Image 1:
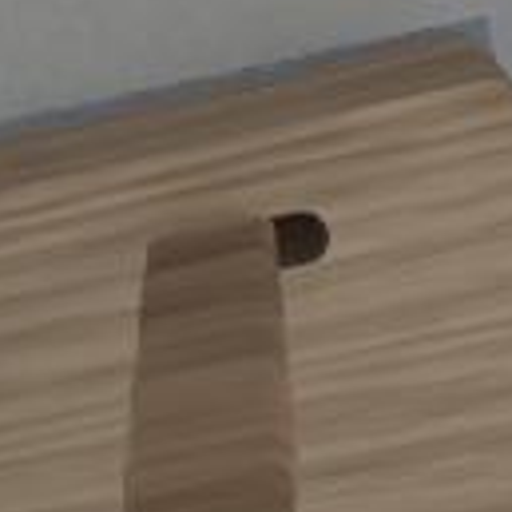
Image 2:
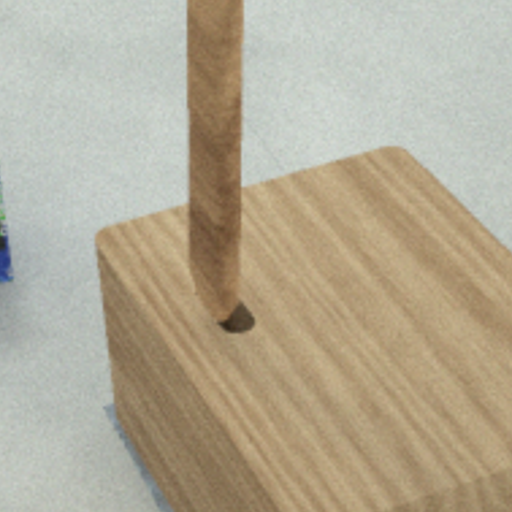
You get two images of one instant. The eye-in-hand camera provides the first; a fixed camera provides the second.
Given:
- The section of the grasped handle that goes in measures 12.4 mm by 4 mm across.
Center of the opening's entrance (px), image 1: (259, 247)
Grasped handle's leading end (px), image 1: (210, 231)
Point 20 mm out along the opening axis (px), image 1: (263, 296)
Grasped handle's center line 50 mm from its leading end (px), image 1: (210, 413)
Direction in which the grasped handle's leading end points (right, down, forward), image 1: [0.00, -0.22, 0.98]
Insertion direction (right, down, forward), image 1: [0.00, -0.16, 0.99]
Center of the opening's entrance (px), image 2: (225, 306)
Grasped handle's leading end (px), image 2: (213, 306)
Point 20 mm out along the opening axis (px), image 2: (218, 192)
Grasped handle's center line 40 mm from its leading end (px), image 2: (214, 55)
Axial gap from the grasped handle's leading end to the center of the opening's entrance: 4.0 mm
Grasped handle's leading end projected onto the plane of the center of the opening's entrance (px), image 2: (215, 328)
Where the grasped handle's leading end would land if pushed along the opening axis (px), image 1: (210, 223)
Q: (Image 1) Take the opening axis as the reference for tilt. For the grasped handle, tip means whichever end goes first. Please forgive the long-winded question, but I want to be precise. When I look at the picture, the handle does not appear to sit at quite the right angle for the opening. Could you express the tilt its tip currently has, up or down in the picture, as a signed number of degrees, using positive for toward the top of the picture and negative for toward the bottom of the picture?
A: +4°
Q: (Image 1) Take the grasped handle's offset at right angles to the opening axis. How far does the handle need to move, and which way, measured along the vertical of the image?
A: 2.4 mm toward the bottom
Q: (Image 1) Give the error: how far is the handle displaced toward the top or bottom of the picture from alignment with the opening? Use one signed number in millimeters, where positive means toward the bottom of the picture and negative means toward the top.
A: -2.4 mm
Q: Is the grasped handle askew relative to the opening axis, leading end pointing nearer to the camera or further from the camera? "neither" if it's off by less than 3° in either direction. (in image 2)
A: neither
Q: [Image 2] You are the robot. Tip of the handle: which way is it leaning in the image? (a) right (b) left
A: b
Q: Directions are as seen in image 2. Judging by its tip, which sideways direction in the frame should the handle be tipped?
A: Right
